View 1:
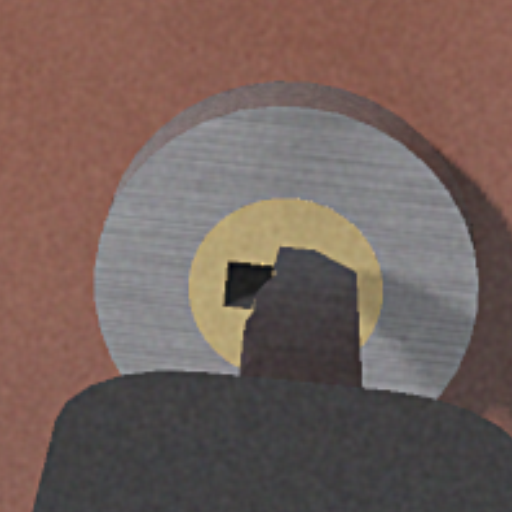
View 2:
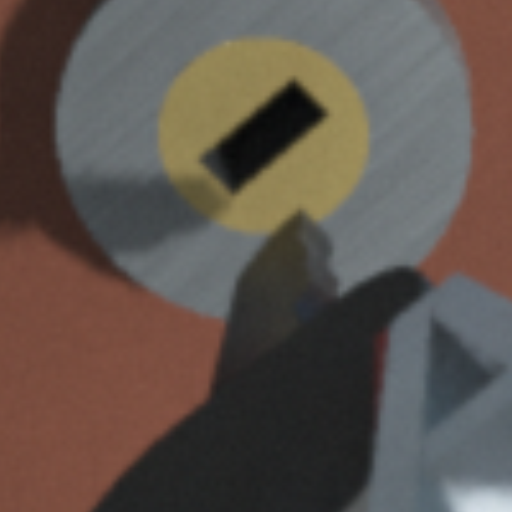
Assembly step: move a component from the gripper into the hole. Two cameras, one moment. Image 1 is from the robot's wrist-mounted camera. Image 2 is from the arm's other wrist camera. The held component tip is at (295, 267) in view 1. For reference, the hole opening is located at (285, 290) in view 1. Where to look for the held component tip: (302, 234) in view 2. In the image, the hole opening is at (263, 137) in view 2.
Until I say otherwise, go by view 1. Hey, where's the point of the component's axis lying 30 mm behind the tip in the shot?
(290, 492)

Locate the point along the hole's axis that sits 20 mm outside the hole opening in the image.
(272, 417)

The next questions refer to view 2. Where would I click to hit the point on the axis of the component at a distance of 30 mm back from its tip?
(255, 475)

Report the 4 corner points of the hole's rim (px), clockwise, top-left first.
(197, 159), (293, 77), (330, 114), (233, 196)

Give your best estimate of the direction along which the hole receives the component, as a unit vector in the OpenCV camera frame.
[0.08, -0.26, 0.96]

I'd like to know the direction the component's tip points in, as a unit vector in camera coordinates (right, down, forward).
[0.11, -0.27, 0.96]

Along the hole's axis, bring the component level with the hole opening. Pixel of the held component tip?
(307, 190)

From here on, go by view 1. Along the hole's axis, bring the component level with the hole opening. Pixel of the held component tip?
(298, 228)

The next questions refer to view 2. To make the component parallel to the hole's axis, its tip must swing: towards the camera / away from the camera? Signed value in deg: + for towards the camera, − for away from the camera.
-1

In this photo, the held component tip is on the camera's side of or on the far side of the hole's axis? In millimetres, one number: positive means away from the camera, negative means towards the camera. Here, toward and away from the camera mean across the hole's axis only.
3.3

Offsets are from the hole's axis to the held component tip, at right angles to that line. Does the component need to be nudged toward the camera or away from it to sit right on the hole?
Toward it

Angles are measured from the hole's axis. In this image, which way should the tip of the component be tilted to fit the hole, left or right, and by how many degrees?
Left, 2 degrees

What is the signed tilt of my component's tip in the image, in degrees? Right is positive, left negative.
2°

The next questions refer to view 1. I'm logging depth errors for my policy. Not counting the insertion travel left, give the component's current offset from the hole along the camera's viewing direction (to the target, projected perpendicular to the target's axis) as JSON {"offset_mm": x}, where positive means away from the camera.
{"offset_mm": -4.7}
